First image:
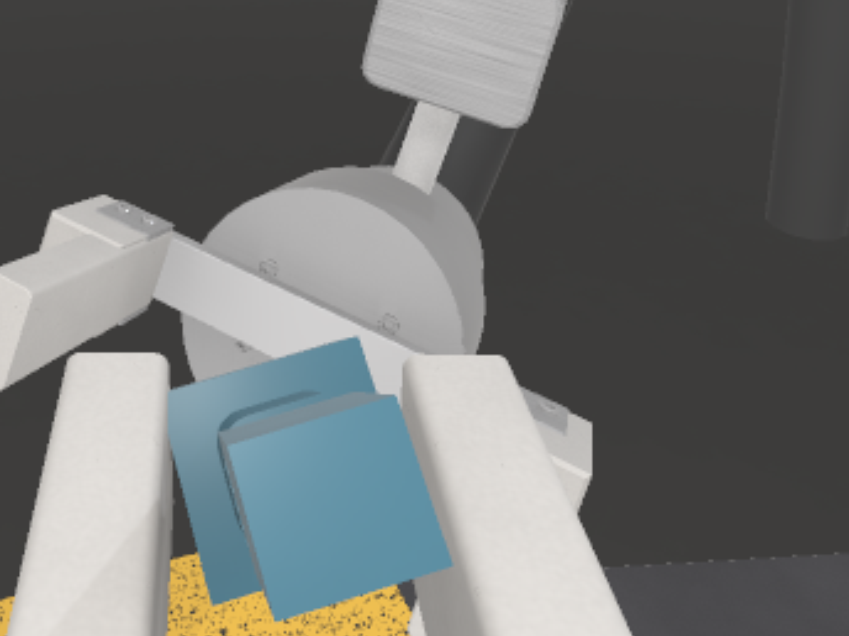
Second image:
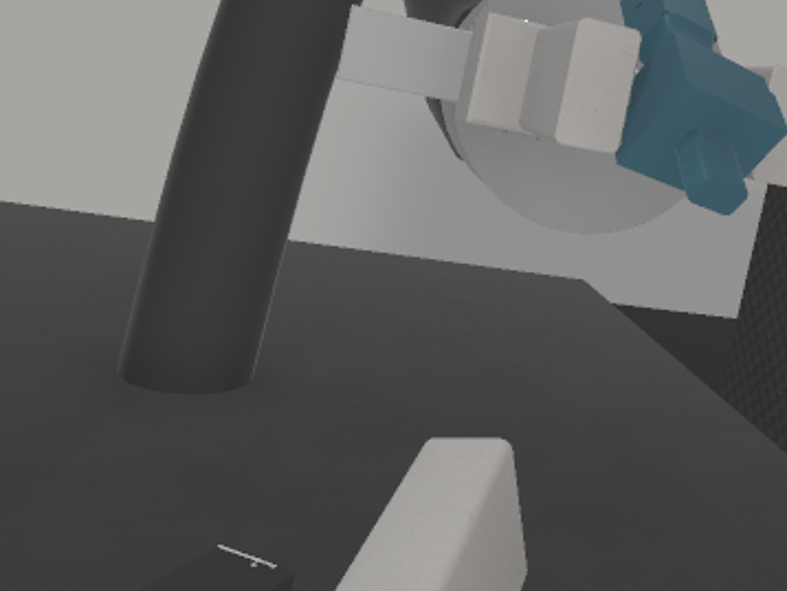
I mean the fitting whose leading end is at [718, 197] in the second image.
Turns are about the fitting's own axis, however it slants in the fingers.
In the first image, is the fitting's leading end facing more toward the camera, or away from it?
away

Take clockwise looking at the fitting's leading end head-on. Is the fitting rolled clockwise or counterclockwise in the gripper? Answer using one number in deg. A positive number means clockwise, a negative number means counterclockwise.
15.7

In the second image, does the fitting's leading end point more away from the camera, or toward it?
toward

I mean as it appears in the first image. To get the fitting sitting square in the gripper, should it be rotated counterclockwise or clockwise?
clockwise
